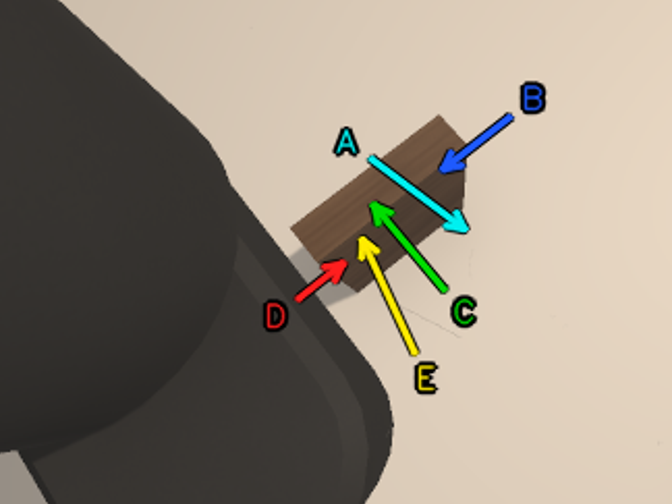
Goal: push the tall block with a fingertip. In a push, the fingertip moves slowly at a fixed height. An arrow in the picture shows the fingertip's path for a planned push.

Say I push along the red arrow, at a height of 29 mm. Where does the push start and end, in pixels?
From [298, 298] to [342, 263]

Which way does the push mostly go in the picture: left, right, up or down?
right

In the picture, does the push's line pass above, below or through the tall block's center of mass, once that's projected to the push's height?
Through it

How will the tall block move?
It slides along with almost no turn.
